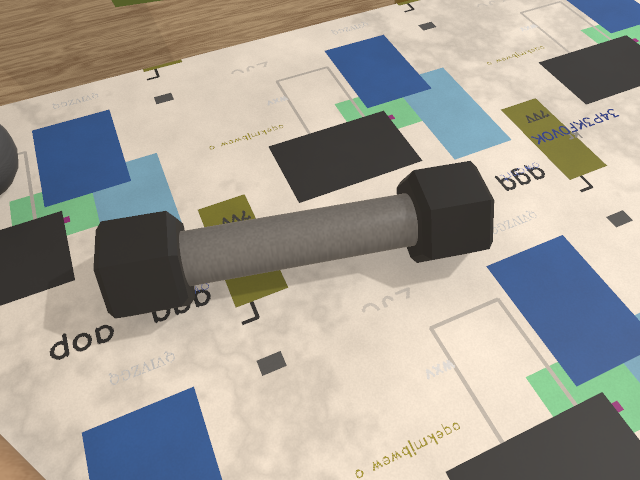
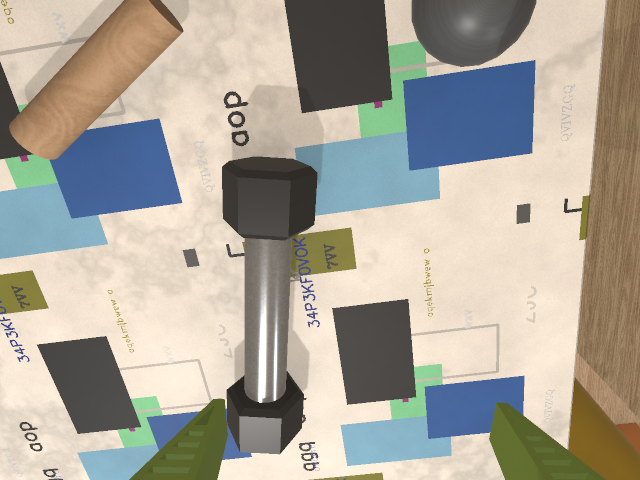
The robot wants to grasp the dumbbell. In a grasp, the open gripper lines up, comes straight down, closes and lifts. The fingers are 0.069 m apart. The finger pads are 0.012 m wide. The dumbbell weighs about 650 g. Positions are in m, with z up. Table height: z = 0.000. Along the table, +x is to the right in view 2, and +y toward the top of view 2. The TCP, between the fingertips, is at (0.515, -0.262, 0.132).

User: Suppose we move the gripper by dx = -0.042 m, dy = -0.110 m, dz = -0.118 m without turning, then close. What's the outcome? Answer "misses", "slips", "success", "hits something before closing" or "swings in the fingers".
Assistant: swings in the fingers
